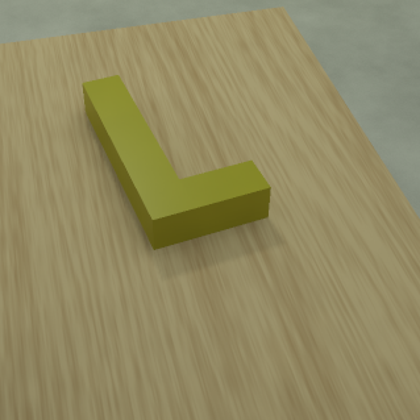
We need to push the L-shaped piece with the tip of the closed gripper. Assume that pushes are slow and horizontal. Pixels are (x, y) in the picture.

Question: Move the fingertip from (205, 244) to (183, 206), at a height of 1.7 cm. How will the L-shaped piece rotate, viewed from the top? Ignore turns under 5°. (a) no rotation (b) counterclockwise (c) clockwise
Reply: a
